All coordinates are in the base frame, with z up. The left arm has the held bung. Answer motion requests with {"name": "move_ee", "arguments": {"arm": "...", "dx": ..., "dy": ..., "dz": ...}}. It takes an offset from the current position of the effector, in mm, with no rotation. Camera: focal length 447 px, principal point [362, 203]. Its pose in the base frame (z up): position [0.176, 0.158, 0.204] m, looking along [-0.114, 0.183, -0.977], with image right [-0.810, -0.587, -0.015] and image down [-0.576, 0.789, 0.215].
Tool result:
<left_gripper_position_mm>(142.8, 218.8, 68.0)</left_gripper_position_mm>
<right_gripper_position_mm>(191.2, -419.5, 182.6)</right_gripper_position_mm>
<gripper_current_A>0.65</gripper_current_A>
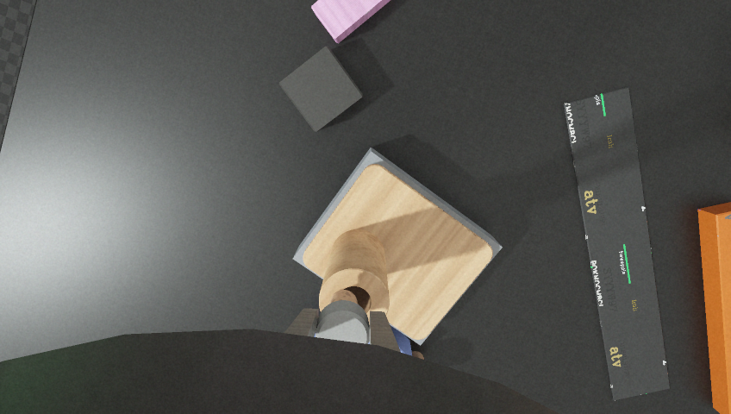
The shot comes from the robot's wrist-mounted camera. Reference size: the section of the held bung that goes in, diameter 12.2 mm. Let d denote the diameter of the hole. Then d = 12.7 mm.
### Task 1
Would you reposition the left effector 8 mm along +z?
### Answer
{"name": "move_ee", "arguments": {"arm": "left", "dx": 0.0, "dy": 0.0, "dz": 8.0}}
